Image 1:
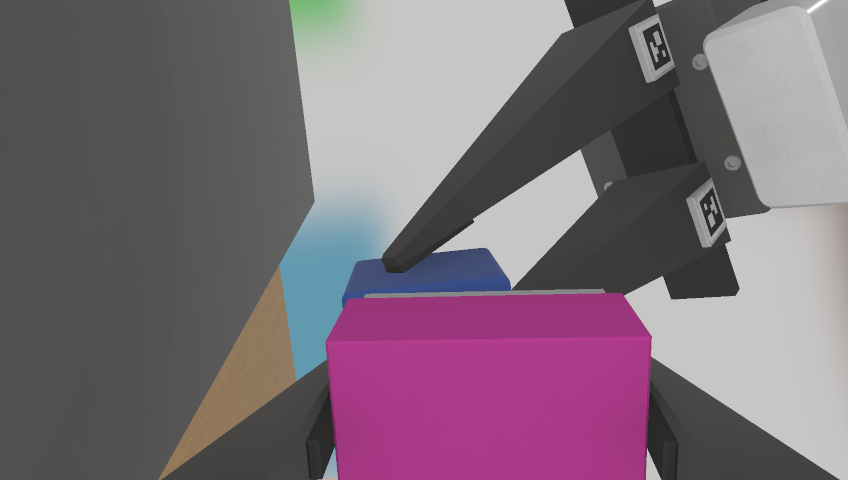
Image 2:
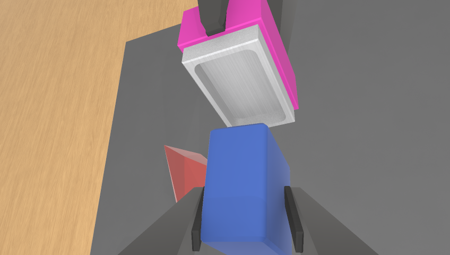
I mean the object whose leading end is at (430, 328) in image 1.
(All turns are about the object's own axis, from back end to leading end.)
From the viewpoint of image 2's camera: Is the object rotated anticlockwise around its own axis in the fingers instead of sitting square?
yes
